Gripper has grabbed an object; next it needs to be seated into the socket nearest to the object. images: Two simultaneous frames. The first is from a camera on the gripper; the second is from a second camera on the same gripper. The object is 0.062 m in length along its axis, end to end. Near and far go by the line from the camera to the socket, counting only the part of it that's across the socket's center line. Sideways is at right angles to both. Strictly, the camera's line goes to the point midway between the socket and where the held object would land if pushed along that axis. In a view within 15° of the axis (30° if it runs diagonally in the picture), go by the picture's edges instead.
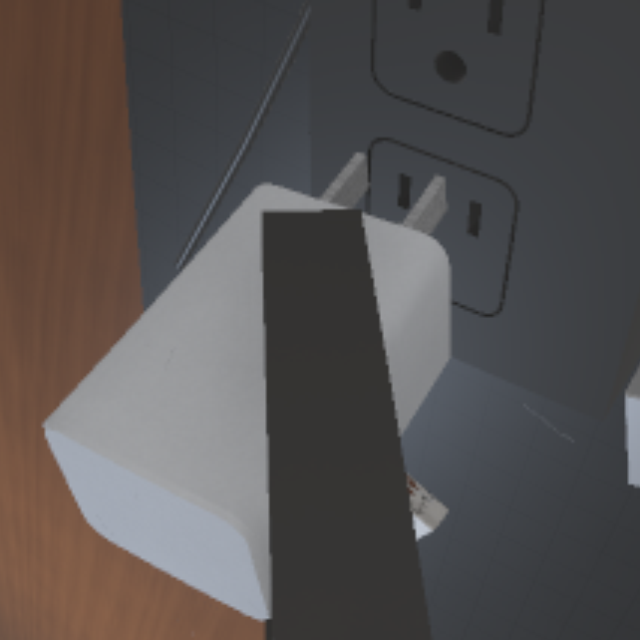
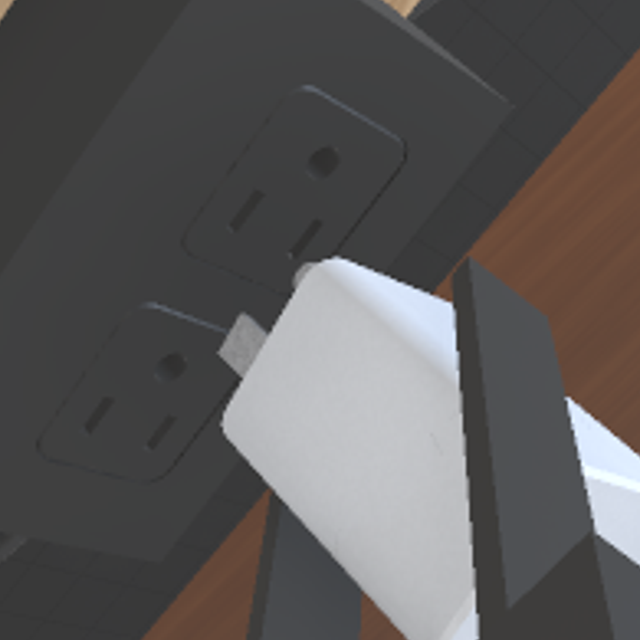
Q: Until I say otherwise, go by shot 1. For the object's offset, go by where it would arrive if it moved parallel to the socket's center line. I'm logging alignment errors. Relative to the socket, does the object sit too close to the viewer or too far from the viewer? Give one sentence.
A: It sits too close to the viewer.
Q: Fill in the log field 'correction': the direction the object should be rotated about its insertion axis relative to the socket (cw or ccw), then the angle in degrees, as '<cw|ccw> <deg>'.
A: cw 3.0
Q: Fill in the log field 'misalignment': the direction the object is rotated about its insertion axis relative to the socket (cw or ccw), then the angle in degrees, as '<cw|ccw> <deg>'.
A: ccw 3.0
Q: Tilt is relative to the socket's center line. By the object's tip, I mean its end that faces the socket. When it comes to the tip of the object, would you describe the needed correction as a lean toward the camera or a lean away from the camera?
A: Away
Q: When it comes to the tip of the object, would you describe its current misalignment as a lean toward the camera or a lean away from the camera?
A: Toward
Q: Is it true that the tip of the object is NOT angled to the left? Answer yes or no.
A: no
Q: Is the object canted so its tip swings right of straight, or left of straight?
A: Left
